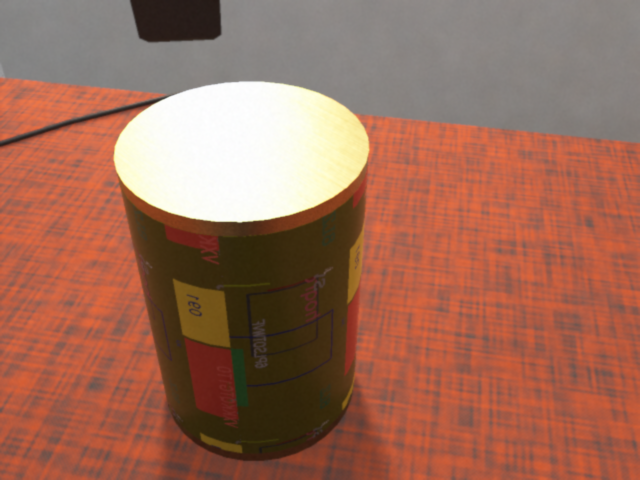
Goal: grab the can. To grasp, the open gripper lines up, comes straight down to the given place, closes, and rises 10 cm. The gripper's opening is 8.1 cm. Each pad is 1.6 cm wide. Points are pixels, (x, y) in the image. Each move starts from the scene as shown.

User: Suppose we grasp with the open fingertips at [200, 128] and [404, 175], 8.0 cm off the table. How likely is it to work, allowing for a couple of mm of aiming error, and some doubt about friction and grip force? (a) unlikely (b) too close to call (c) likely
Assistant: a

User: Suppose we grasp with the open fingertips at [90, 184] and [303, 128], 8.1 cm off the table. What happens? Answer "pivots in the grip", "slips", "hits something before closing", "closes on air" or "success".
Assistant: slips

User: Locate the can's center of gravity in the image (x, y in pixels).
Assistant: [253, 277]

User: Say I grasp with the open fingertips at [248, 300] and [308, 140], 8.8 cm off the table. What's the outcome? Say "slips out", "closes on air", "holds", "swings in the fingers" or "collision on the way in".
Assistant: holds

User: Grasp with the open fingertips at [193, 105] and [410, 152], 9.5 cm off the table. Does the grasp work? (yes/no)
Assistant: no

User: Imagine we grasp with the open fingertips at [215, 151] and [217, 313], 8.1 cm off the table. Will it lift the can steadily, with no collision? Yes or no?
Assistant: Yes
